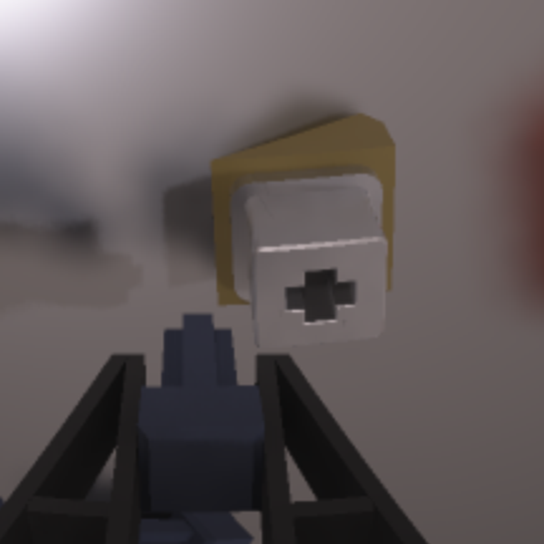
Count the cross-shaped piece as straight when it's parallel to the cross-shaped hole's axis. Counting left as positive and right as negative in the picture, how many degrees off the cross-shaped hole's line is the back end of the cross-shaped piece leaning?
-1.6°

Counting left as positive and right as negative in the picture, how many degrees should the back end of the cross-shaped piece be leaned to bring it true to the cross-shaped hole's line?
1.6°

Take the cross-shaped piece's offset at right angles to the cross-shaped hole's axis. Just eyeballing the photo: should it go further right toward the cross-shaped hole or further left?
It should go further right.

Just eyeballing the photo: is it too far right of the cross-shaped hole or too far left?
It's too far left.

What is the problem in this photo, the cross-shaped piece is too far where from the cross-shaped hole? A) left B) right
A

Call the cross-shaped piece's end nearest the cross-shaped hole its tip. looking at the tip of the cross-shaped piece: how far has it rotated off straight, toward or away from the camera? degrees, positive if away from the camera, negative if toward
+10.4°

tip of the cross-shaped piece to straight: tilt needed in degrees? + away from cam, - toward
-10.4°

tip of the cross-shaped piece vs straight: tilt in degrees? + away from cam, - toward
+10.4°

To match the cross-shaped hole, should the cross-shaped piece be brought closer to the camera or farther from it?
Closer

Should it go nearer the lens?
Yes

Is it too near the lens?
No
